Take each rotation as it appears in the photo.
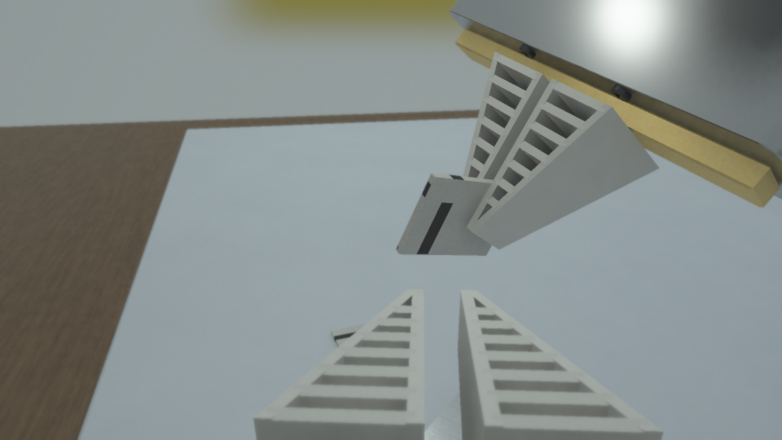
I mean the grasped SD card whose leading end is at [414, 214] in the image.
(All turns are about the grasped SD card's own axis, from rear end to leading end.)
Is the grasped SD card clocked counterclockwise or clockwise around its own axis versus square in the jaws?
clockwise

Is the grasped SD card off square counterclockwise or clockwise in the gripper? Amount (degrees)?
clockwise, 5.6°
